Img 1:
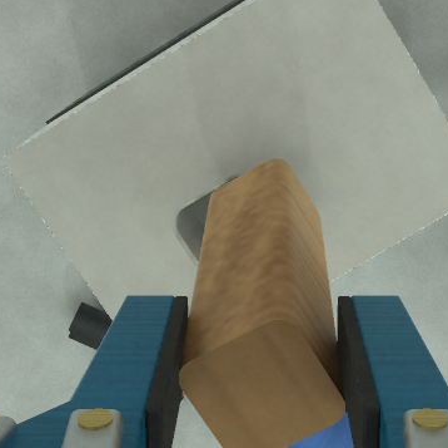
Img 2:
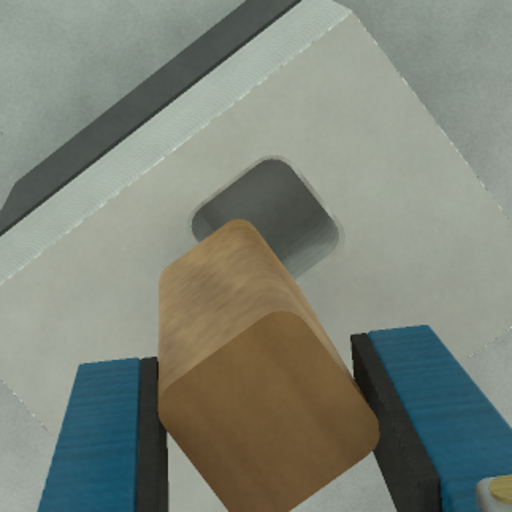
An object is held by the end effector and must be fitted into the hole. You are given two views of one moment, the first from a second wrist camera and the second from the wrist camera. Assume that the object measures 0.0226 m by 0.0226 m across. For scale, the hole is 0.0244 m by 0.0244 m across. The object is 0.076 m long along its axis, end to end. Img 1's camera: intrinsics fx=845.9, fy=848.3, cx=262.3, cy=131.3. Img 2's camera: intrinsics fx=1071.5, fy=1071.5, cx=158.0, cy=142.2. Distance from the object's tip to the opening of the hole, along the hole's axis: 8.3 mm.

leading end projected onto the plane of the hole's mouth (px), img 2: [227, 276]
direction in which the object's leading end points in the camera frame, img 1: [0.01, -0.31, 0.95]
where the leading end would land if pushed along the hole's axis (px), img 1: [265, 202]
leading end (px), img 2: [230, 290]
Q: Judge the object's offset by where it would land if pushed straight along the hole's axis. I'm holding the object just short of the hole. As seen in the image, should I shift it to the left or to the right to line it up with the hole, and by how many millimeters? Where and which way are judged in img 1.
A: To the left, 8.2 mm
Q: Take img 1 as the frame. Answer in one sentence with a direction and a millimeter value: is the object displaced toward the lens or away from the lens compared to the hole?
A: It is displaced 8.9 mm toward the lens.
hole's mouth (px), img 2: [265, 232]
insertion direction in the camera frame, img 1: [0.00, -0.19, 0.98]
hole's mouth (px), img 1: [232, 232]
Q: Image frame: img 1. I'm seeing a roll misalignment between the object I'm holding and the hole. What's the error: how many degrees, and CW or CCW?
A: 1.8° CW
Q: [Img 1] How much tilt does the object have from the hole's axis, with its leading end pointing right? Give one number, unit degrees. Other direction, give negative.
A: +0.2
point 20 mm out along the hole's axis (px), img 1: [229, 258]
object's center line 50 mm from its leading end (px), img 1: [263, 314]
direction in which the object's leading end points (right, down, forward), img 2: [0.00, -0.08, 1.00]
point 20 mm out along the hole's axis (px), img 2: [276, 264]
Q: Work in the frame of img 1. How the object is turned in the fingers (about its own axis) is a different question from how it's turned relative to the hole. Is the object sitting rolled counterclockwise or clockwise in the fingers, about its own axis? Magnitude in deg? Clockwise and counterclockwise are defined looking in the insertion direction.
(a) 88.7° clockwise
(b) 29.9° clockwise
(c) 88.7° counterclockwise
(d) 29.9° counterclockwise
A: d
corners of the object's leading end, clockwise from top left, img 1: [203, 195], [282, 153], [326, 226], [249, 266]
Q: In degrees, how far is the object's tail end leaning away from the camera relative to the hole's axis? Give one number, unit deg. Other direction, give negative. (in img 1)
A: +7.4
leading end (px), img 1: [265, 211]
